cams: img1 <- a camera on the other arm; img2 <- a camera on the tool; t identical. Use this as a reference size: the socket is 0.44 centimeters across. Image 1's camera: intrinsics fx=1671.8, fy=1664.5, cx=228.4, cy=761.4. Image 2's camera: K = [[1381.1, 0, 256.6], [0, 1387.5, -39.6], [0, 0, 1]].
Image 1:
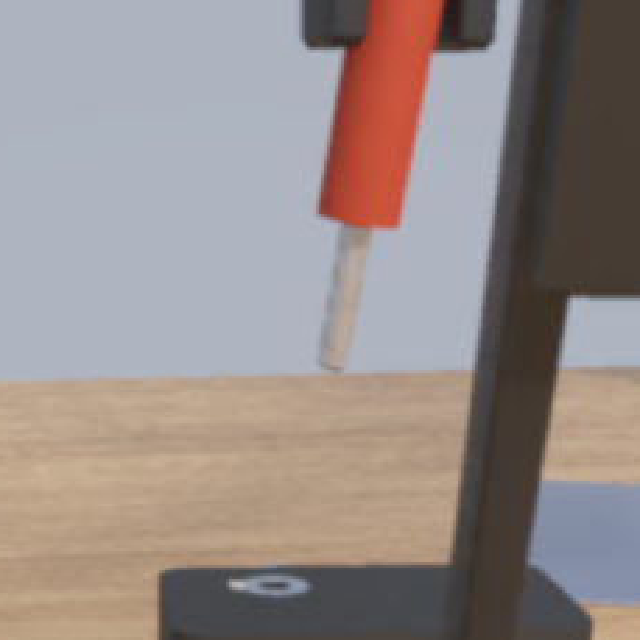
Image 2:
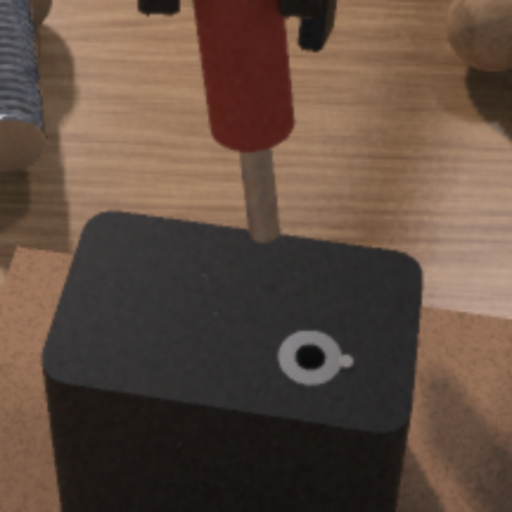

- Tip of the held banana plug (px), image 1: (331, 367)
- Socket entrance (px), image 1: (274, 585)
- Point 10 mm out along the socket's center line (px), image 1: (276, 509)
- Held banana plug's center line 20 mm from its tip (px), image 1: (360, 202)
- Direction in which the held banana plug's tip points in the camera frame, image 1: [-0.15, 0.89, 0.44]
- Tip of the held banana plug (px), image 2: (265, 234)
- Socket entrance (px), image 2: (310, 357)
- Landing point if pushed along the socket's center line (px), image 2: (260, 362)
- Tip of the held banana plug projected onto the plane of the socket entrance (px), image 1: (323, 580)
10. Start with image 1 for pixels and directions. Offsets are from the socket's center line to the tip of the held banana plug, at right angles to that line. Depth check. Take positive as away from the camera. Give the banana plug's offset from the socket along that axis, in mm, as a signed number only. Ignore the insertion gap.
+3
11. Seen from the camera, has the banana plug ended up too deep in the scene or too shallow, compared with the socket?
Too deep
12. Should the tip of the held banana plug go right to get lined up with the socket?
No
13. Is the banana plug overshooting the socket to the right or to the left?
right
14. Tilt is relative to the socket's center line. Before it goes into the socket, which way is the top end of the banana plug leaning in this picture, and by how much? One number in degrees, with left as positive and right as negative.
-8°
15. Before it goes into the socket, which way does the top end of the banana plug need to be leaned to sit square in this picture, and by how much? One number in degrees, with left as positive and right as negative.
8°
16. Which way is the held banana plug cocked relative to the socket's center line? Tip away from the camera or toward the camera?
Away
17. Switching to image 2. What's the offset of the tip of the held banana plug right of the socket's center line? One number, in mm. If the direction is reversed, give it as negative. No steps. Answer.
-7
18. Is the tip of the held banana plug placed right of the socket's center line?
No
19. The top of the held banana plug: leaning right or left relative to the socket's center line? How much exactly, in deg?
7 degrees left
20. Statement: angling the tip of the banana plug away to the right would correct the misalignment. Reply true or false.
false
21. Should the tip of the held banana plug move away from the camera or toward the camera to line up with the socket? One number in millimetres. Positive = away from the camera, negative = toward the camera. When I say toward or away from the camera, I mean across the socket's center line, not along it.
1
